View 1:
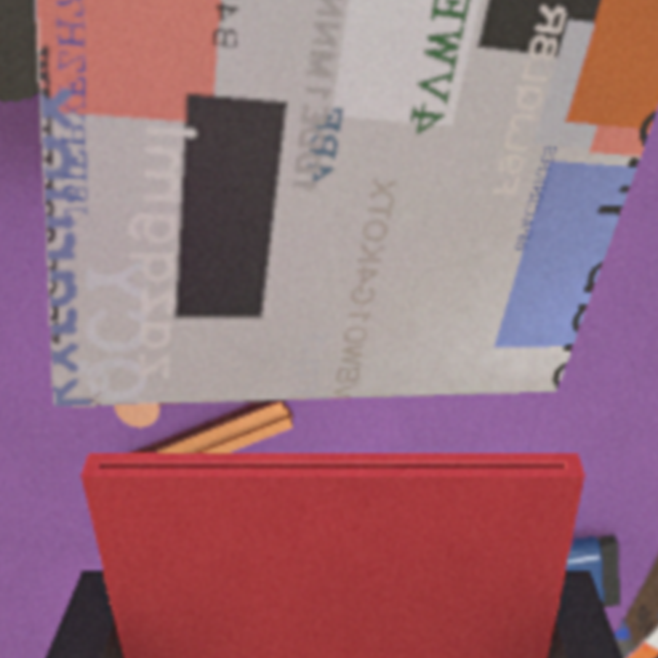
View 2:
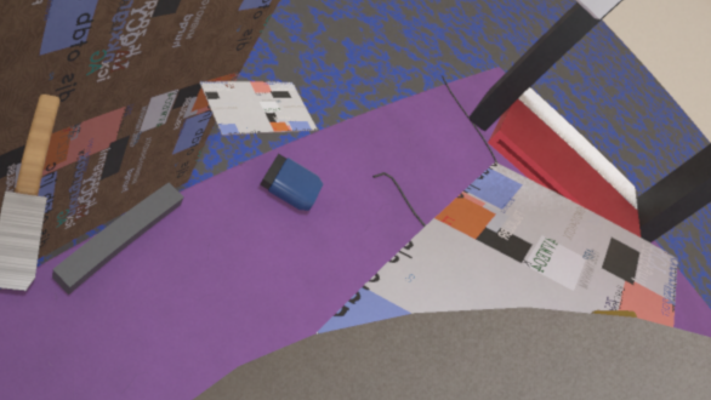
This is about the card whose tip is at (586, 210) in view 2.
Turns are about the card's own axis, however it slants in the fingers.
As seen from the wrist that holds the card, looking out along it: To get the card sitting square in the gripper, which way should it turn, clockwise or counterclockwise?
Counterclockwise
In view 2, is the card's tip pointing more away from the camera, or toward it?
Away
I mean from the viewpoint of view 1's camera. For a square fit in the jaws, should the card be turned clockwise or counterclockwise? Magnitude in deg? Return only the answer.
22° counterclockwise
